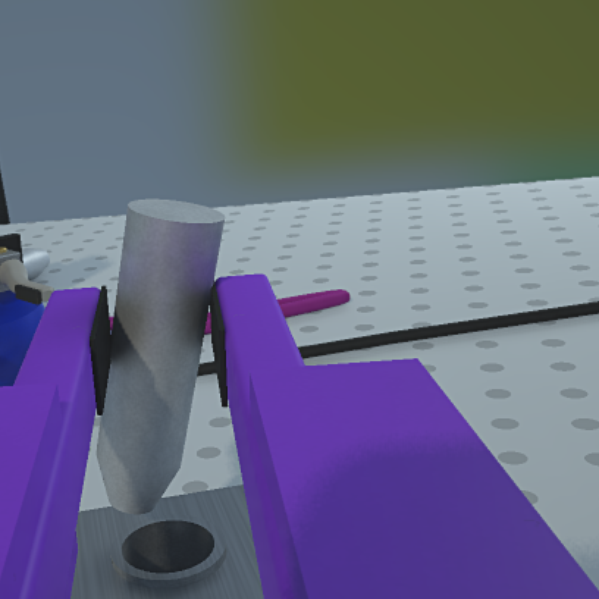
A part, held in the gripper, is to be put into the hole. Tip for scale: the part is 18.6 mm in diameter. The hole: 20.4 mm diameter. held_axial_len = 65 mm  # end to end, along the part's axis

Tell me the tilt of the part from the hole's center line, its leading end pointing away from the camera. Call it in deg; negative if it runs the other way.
1
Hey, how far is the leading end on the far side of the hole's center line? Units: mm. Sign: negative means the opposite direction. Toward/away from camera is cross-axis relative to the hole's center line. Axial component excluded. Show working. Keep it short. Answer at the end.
Leading end at [131, 501], hole at [167, 545]
Gap along the axis ≈ 8.1 mm
Pushed straight in, it lands at [136, 532]
Its miss has a component of 17.3 px away from the camera
Scale that way ≈ 2.47 px/mm
Offset = 17.3 / 2.47 = 7.0 mm
Answer: 7.0
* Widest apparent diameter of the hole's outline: 93 px
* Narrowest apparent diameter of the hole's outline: 52 px
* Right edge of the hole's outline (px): [214, 539]
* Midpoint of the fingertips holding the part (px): [159, 314]
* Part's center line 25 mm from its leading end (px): [147, 400]
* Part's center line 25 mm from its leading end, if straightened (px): [117, 399]
